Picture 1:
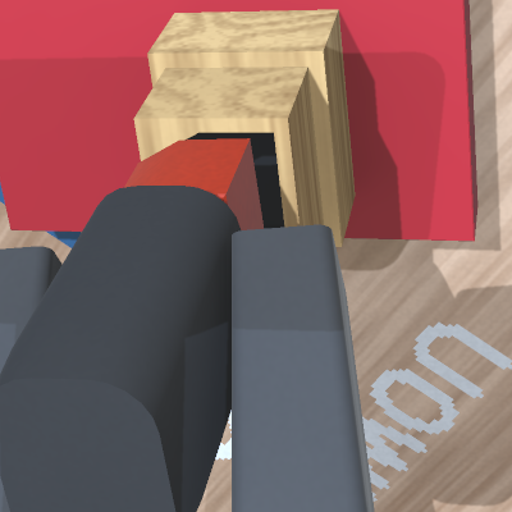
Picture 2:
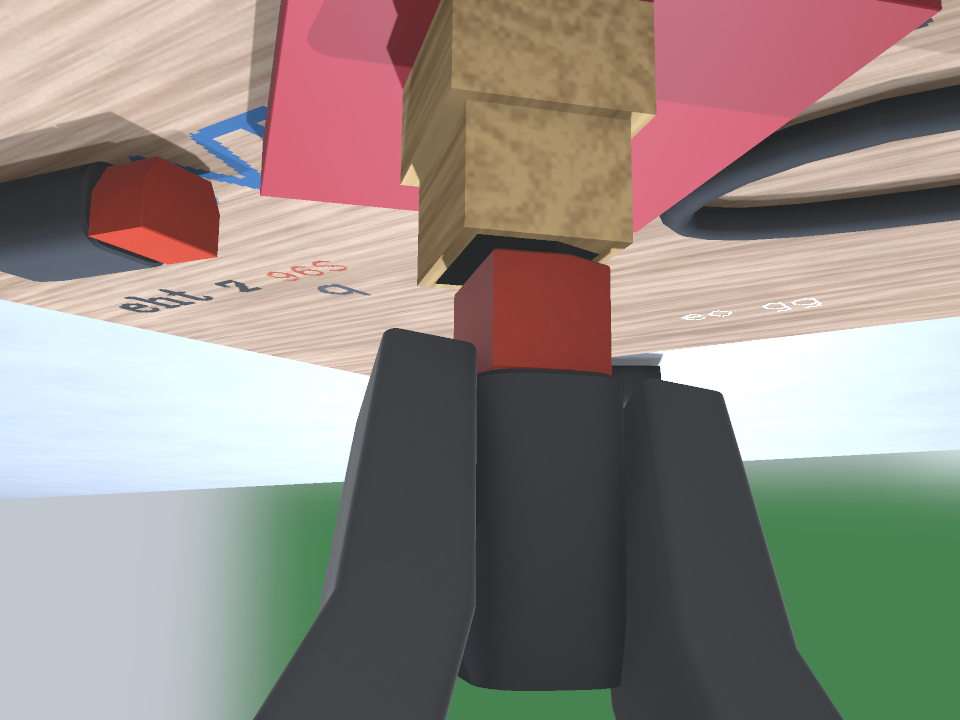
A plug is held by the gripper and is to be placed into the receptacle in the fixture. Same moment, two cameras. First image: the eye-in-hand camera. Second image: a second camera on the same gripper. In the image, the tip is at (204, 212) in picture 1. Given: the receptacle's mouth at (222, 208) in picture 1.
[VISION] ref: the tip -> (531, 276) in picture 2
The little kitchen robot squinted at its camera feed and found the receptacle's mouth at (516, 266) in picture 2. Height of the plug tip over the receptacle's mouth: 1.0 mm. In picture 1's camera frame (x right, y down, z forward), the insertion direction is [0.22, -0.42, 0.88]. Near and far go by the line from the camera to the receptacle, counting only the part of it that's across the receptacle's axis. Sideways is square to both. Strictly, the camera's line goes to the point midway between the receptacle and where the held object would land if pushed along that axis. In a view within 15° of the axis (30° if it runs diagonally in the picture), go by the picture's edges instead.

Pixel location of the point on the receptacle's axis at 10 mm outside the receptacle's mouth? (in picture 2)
(516, 354)
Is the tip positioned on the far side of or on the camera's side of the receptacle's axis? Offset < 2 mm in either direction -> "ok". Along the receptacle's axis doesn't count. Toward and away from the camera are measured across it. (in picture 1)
ok
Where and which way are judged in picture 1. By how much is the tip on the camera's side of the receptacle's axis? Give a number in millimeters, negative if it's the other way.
-1
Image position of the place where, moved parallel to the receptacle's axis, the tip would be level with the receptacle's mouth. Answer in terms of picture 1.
(206, 207)
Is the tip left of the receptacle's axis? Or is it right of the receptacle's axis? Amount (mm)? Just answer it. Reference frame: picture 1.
left, 2 mm
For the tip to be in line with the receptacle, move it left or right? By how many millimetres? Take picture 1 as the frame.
right, 2 mm
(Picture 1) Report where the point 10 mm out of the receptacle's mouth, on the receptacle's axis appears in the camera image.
(201, 257)
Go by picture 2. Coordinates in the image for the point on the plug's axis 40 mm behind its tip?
(531, 647)
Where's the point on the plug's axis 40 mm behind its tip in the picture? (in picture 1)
(93, 457)
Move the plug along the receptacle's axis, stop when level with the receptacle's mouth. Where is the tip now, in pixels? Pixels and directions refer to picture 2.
(531, 267)
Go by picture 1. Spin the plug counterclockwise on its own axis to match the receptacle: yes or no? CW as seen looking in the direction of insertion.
no
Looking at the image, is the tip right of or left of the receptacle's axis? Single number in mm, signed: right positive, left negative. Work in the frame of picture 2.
2
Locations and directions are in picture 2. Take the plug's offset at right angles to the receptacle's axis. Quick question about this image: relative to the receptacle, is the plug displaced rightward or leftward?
It's displaced rightward.
